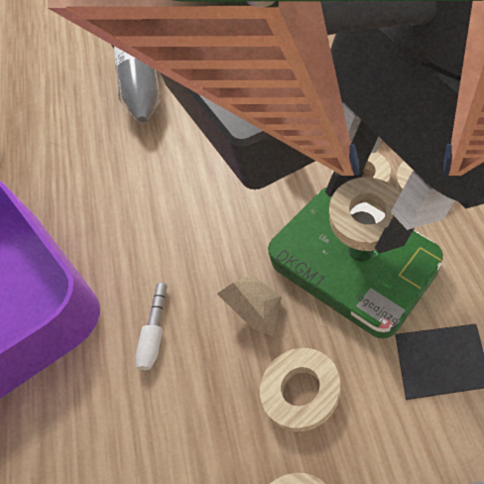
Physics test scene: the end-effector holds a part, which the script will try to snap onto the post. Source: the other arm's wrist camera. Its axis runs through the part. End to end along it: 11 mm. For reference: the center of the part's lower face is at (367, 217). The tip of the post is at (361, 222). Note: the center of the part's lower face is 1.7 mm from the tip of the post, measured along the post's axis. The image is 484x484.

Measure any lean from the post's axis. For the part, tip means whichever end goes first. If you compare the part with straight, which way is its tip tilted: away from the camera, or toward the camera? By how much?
Away from the camera, 4 degrees
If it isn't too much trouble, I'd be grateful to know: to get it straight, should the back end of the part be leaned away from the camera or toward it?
Away
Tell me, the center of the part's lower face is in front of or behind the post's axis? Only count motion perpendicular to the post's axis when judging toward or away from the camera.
Behind
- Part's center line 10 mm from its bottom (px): (367, 209)
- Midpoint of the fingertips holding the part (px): (363, 218)
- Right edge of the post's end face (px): (375, 222)
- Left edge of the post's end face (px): (347, 222)
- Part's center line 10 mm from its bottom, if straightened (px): (367, 208)
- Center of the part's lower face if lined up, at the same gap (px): (361, 221)
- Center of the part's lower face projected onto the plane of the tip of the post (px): (367, 219)
